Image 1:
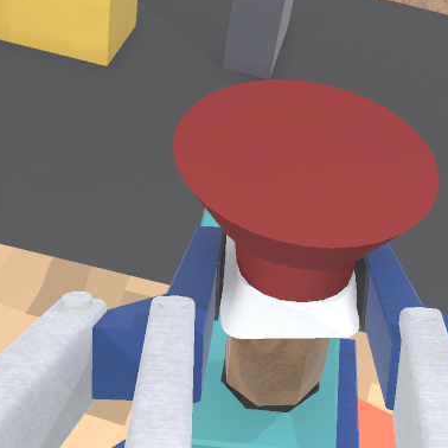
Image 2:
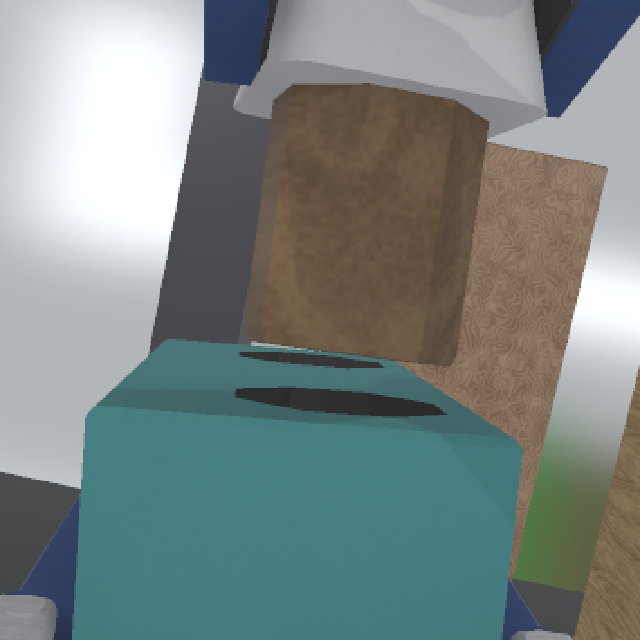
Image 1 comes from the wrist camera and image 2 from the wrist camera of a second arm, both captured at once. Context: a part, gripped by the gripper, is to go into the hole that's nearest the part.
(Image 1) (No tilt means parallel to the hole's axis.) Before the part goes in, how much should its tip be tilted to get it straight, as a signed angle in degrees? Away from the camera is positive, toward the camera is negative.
+4°
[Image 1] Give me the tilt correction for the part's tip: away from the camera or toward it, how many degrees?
Away from the camera, 4°
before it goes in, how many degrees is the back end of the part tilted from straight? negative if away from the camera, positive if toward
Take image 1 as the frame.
-4°
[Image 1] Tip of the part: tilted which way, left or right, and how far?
3° to the left
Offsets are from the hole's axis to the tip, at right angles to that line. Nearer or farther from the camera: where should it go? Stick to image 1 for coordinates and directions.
farther
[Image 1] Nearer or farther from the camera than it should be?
nearer
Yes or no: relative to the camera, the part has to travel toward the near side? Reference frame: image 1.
No
